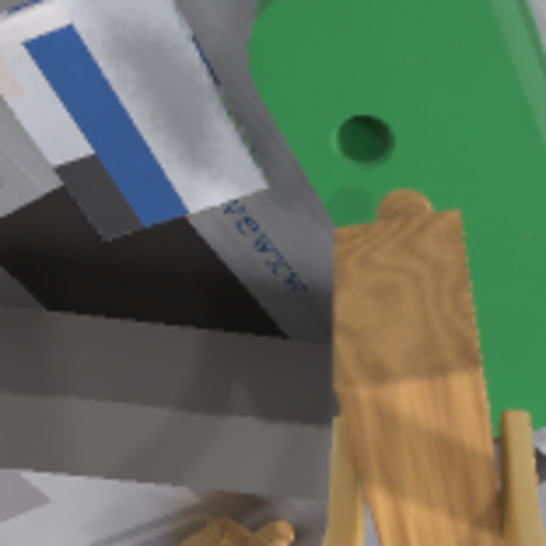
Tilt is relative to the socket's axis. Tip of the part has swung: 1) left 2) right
1

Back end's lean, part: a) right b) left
a

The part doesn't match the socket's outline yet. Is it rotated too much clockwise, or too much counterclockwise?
It's rotated too much clockwise.

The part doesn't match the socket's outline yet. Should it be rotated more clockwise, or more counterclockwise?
It should be rotated more counterclockwise.

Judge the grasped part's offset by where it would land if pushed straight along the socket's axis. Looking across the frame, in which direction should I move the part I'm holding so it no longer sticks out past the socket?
To the left.

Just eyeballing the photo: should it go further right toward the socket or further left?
It should go further left.

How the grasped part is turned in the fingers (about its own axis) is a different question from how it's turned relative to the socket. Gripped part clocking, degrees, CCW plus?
+7°

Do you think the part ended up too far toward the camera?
Yes

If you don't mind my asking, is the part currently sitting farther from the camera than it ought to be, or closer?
closer
